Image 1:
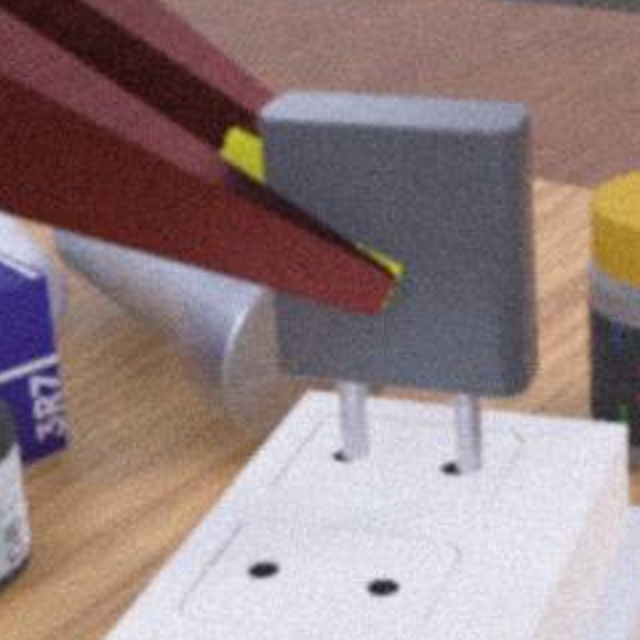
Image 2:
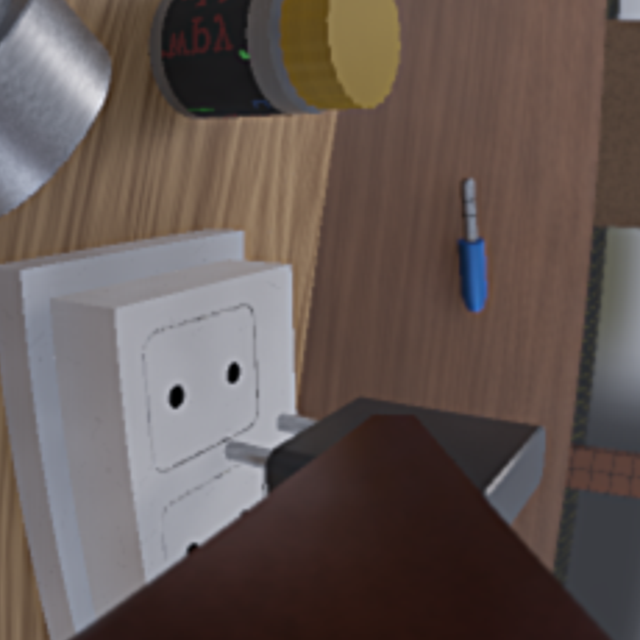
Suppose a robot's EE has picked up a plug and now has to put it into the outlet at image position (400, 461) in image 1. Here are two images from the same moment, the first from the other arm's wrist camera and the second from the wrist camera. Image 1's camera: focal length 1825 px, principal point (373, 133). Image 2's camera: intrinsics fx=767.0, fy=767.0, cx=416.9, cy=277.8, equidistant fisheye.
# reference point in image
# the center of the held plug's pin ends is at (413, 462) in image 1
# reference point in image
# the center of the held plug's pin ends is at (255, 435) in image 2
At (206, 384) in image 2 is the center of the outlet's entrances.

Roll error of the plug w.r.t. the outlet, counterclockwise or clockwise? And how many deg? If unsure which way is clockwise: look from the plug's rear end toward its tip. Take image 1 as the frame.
0°
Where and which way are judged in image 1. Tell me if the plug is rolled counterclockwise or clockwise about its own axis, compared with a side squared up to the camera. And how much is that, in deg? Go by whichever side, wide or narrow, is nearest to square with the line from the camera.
20° clockwise
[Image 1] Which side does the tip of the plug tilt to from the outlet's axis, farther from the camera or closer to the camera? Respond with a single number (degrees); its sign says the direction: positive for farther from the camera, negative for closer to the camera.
1
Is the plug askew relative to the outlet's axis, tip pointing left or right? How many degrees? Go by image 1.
0°
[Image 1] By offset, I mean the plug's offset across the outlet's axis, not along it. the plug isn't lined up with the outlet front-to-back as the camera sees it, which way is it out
forward, toward the camera
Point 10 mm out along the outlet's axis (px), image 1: (397, 407)
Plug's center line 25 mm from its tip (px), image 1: (404, 317)
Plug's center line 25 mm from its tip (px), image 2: (356, 457)
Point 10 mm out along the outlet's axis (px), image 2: (243, 392)
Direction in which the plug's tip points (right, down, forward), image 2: [-0.91, -0.09, 0.40]
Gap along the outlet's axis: 7.4 mm
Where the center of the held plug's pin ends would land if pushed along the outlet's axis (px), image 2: (229, 429)
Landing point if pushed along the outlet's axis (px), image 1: (415, 503)
